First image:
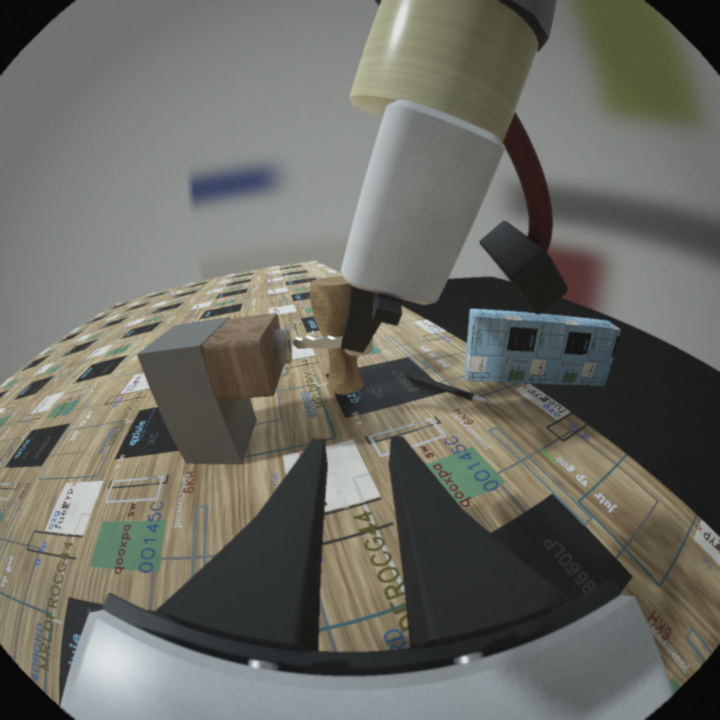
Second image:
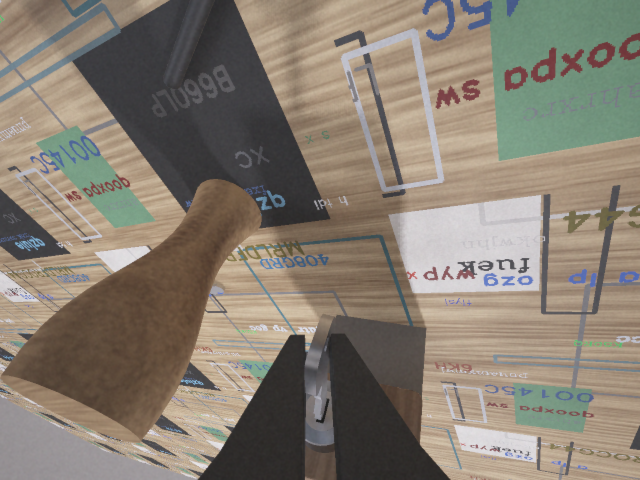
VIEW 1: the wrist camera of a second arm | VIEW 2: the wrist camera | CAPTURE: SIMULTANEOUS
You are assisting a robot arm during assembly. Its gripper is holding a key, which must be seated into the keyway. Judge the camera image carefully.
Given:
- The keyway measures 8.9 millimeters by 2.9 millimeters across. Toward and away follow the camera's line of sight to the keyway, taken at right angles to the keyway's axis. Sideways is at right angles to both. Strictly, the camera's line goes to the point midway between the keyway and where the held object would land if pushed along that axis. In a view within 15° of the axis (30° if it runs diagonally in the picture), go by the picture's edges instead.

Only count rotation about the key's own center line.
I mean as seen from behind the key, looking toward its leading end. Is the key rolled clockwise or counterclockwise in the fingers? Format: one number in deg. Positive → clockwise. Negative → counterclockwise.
+19
